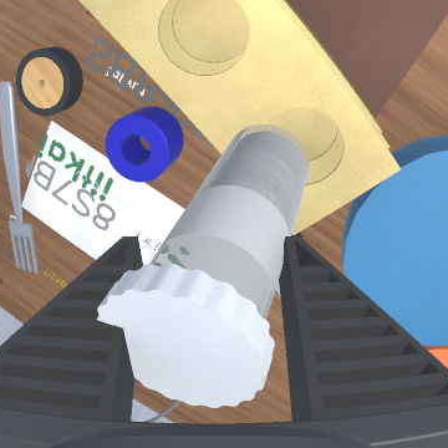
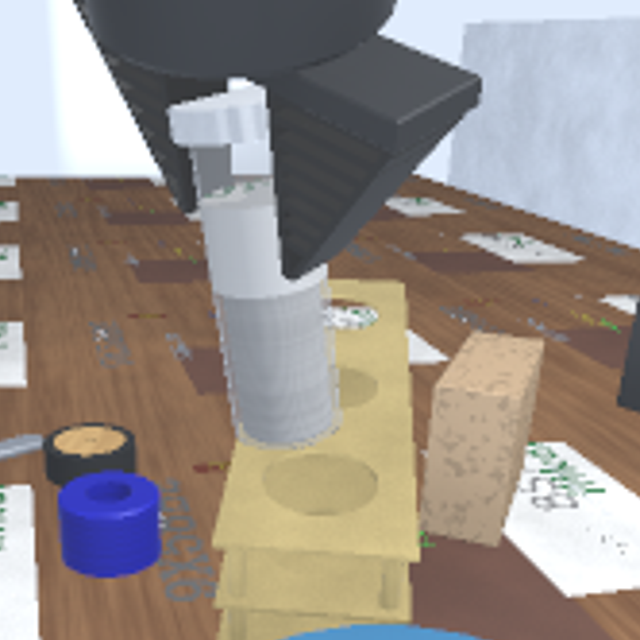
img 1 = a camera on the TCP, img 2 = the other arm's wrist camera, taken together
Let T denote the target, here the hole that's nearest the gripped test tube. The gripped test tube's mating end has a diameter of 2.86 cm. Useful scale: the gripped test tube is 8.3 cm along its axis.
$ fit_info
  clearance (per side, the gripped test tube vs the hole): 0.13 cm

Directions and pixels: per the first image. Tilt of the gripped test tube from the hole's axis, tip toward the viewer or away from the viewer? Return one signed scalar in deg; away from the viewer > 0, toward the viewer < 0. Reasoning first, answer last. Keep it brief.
Tip at [267, 162]
50 mm back along its center line: [225, 253]
If it were straight, that would be at [259, 252]
The difference has a component of 4.1 px away from the viewer
At about 3.24 px/mm, that's 4.1 / 3.24 = 1.3 mm
Its tail end leans asin(1.3 / 50) = 1° that way, so its tip points toward the viewer
Final answer: -1
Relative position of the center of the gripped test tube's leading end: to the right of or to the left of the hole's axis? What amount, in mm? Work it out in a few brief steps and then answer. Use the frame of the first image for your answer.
Tip at [267, 162], hole at [301, 147]
Gap along the axis ≈ 11.8 mm
Pushed straight in, it lands at [269, 148]
Its miss has a component of 32.3 px to the left
Scale that way ≈ 2.75 px/mm
Offset = 32.3 / 2.75 = 11.7 mm
Final answer: Left, 11.7 mm
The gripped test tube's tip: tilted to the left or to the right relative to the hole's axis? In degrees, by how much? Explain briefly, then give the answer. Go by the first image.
Tip at [267, 162]
50 mm back along its center line: [225, 253]
If it were straight, that would be at [259, 252]
The difference has a component of 33.9 px to the left
At about 4.07 px/mm, that's 33.9 / 4.07 = 8.3 mm
Its tail end leans asin(8.3 / 50) = 10° that way, so its tip points to the right
Final answer: Right, 10°
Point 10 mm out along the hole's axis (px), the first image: [302, 159]
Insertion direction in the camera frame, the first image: [0.15, -0.51, 0.85]
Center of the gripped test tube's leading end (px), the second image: [288, 427]
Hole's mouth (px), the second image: [320, 481]
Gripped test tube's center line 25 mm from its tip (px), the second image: [277, 340]
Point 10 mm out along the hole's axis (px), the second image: [321, 449]
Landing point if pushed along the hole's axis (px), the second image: [287, 464]
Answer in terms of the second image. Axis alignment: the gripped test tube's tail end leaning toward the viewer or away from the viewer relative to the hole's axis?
Away
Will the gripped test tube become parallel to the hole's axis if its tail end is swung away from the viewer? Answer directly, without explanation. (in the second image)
No
